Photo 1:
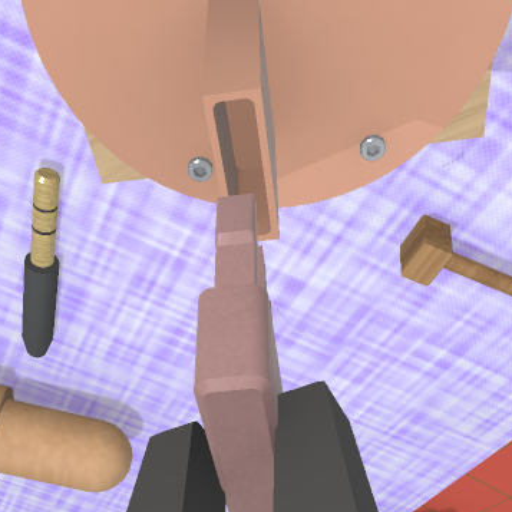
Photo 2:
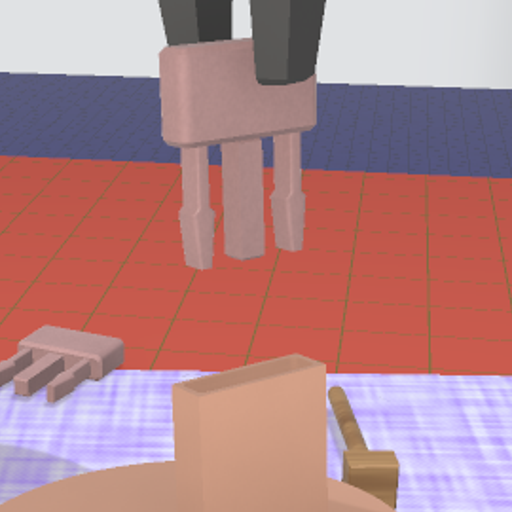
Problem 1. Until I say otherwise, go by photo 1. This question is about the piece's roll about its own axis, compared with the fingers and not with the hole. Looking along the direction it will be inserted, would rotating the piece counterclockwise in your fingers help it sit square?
Yes

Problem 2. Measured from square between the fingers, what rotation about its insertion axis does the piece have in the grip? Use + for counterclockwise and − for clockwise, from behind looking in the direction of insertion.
-19°
